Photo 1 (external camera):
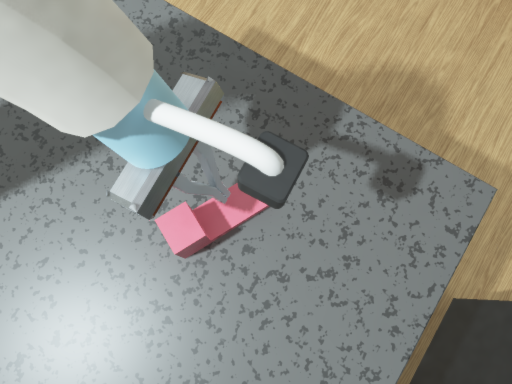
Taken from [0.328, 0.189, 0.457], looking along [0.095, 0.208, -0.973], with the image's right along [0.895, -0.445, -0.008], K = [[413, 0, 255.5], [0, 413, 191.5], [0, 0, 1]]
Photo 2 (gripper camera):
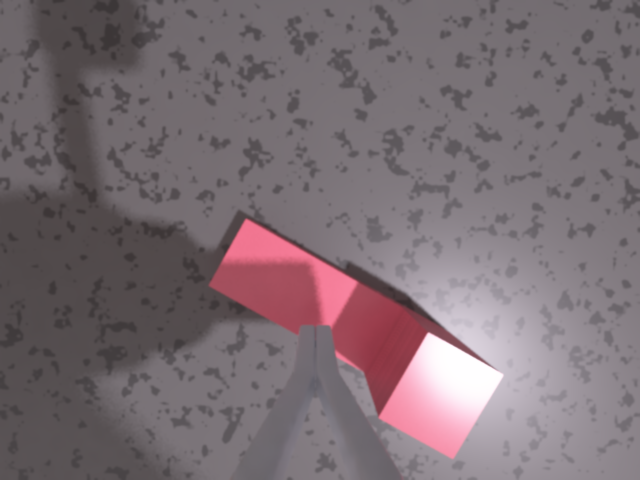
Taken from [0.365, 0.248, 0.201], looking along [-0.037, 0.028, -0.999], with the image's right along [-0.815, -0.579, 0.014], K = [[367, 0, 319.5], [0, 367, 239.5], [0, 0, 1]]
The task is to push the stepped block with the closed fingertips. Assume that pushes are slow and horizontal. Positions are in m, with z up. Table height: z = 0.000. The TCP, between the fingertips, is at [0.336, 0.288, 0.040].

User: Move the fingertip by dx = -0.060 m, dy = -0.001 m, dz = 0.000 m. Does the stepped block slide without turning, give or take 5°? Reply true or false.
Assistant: false

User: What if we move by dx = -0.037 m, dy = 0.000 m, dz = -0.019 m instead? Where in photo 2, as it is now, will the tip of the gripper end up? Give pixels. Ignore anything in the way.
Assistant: [375, 366]

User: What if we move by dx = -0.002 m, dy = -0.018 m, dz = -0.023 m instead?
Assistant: [338, 295]

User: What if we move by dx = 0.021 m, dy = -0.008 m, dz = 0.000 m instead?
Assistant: [287, 292]

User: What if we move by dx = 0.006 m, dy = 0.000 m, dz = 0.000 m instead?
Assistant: [304, 327]

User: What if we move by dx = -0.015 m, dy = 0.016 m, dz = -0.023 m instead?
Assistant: [320, 364]

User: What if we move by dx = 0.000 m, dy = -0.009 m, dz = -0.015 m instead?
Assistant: [325, 311]
